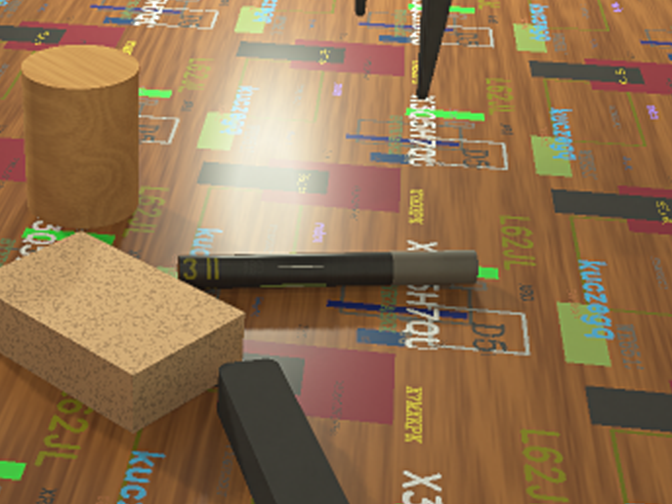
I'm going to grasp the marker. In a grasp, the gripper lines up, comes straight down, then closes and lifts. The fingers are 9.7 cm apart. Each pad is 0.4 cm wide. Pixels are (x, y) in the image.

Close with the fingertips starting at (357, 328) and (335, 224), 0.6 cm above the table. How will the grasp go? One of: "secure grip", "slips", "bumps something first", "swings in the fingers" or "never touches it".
secure grip
